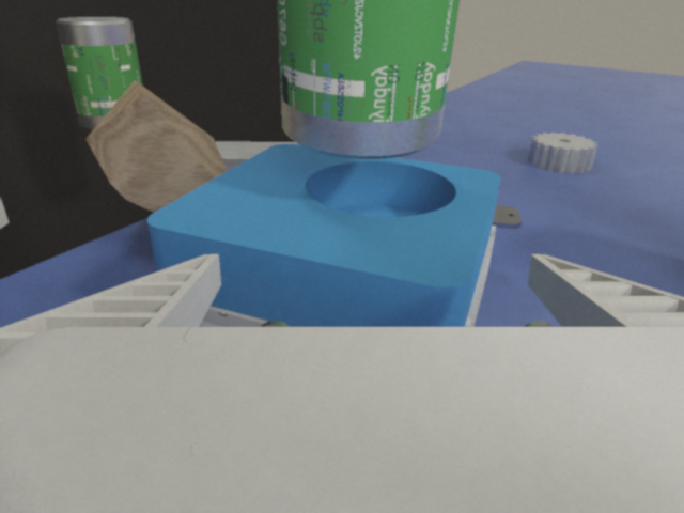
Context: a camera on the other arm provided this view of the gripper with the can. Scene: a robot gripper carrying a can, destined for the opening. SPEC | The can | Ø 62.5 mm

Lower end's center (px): (360, 129)
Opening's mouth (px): (380, 185)
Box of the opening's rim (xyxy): [305, 161, 456, 217]
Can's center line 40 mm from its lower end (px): (366, 20)
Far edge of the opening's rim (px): (380, 161)
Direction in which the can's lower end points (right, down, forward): [-0.03, 0.83, 0.56]
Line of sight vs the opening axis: 69°
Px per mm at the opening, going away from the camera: 0.8
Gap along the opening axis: 24 mm
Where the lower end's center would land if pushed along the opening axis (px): (358, 186)
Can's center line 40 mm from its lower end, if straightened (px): (365, 19)
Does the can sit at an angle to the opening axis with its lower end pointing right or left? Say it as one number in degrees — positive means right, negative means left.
-1
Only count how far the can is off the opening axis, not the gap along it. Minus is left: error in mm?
-9 mm
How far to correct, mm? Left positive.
-9 mm
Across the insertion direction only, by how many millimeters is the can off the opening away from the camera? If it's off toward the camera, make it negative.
-2 mm
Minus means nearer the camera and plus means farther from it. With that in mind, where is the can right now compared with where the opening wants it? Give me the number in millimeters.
-2 mm
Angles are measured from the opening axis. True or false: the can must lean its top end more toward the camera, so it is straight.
False
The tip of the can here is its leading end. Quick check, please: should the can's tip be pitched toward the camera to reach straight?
Yes
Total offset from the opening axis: 9 mm
